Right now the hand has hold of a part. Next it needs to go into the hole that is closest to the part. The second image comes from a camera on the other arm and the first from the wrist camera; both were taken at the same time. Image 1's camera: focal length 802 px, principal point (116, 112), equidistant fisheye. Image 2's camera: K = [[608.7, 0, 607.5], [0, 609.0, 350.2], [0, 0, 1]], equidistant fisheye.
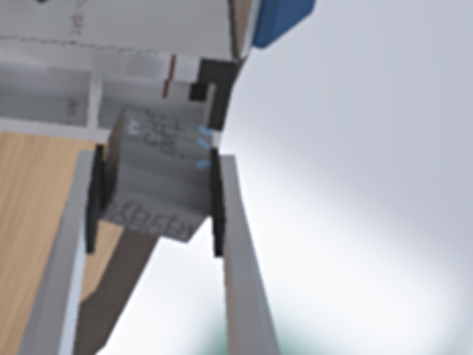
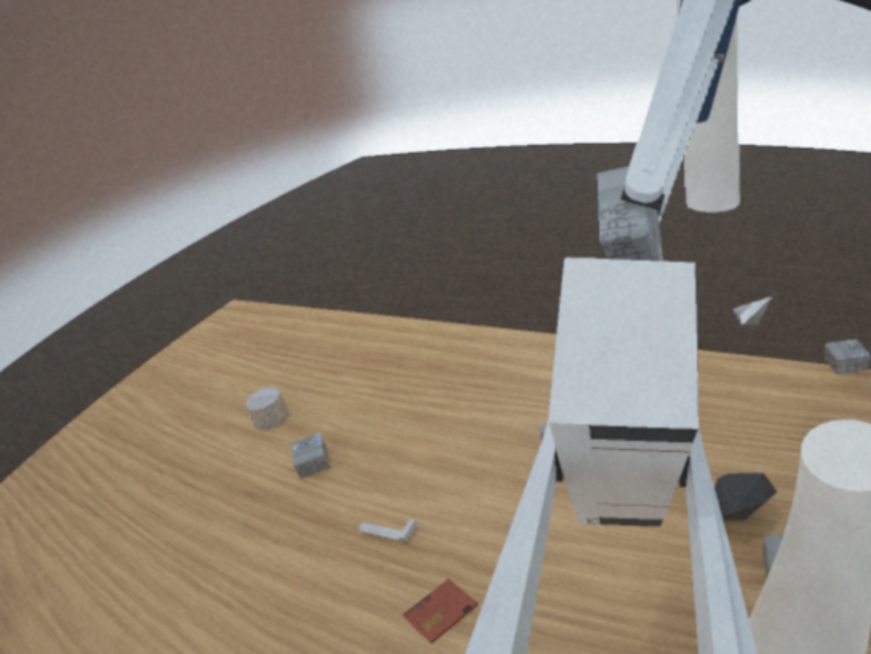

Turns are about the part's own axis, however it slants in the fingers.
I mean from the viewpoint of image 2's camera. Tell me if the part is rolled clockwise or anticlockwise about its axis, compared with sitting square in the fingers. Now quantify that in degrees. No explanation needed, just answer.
Anticlockwise, 21°
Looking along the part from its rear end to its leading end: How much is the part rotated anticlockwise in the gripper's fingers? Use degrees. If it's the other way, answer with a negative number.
-21
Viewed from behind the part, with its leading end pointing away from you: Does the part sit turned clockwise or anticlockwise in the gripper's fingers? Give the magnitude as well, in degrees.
Clockwise, 21°
